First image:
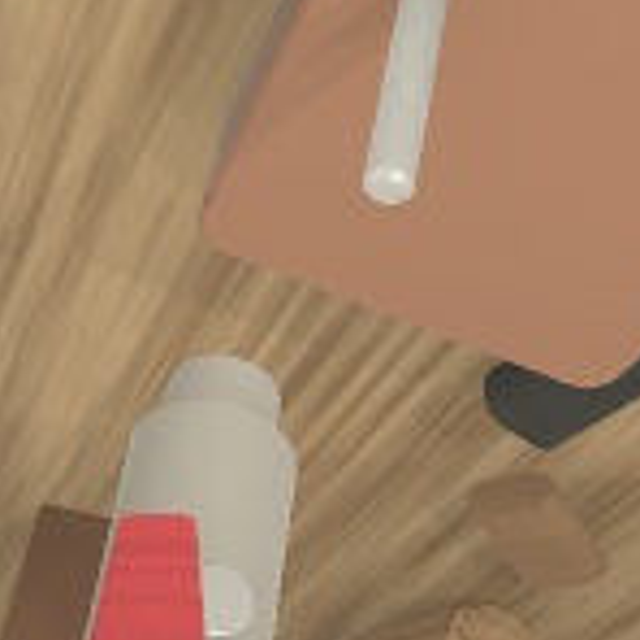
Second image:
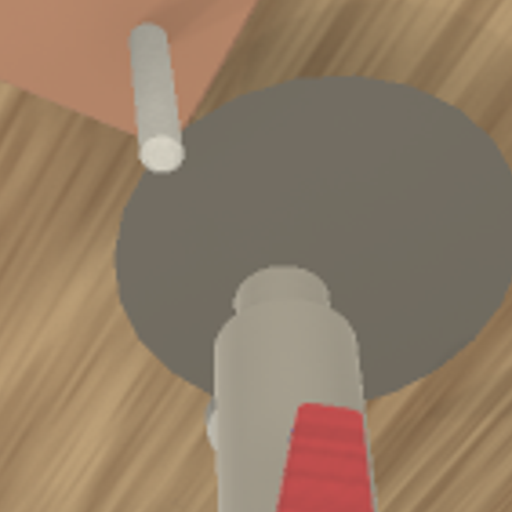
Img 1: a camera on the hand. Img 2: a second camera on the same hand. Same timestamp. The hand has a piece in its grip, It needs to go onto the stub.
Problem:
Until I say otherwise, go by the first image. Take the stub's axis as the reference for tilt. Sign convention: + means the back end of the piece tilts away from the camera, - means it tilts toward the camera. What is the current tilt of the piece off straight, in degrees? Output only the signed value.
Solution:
-7

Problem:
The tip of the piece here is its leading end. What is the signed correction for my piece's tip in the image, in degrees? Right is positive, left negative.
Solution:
3°

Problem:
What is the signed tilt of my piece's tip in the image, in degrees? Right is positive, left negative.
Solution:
-3°

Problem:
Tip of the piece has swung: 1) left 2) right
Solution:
1

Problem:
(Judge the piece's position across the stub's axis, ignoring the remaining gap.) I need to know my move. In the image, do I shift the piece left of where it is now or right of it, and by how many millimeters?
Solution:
Right of it, 11.9 mm

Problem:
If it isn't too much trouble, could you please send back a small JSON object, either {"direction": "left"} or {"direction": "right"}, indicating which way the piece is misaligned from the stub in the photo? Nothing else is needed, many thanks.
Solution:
{"direction": "left"}
